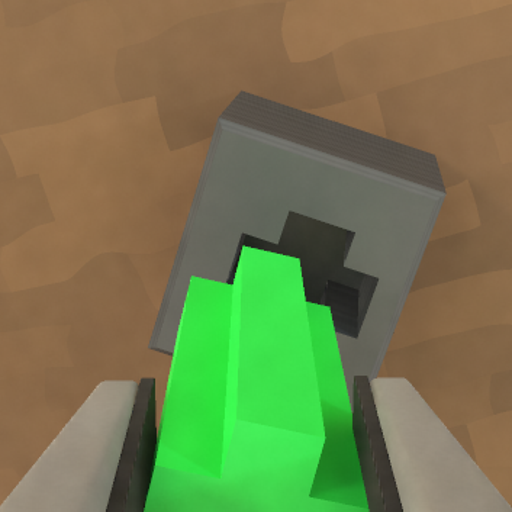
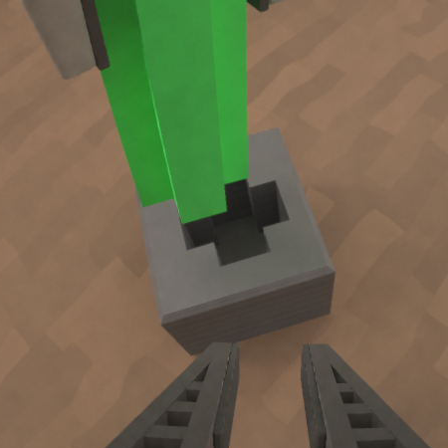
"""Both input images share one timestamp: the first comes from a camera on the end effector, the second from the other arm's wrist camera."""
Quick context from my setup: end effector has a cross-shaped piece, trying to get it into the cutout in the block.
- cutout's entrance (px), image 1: (300, 286)
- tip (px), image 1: (254, 317)
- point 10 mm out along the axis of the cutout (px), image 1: (295, 308)
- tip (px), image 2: (190, 176)
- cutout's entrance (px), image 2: (232, 214)
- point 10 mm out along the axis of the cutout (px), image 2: (225, 190)
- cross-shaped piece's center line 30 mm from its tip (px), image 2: (170, 54)
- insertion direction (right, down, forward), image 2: [0.04, 0.41, 0.91]
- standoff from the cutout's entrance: 19 mm
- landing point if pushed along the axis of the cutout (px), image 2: (207, 221)
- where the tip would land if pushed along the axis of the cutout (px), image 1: (267, 275)

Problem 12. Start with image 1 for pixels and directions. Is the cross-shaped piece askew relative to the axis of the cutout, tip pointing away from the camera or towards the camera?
away

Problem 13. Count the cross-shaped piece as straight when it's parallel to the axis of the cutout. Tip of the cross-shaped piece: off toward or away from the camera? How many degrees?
Away, 2°

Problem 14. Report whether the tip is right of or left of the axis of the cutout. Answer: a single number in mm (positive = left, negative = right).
+6

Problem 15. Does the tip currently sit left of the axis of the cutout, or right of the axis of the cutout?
left

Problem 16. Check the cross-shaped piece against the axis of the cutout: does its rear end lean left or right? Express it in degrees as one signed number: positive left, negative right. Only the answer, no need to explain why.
-7

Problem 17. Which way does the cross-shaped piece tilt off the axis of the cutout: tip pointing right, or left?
left

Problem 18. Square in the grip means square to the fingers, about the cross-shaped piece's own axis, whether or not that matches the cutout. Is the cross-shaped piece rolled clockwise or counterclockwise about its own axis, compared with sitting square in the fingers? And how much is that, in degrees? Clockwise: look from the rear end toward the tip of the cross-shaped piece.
clockwise, 14°

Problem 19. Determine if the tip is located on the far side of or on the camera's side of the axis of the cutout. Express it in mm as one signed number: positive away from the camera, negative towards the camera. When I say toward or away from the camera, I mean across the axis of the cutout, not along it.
0

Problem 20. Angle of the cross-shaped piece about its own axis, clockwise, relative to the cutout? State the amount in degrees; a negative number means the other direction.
-4

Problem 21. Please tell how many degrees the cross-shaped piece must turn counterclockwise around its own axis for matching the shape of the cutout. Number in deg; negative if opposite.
-4

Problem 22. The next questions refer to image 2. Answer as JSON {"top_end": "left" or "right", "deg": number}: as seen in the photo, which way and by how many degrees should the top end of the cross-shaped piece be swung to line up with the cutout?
{"top_end": "left", "deg": 7}

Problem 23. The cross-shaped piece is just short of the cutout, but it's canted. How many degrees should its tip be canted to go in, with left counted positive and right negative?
-7°
